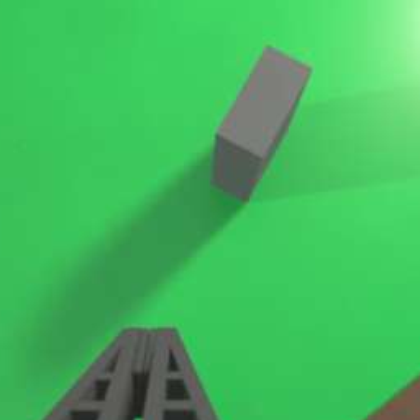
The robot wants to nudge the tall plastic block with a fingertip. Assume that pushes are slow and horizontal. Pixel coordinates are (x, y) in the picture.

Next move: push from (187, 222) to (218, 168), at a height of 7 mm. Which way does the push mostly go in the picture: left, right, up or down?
up

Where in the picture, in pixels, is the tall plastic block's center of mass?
(255, 133)

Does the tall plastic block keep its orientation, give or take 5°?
No.
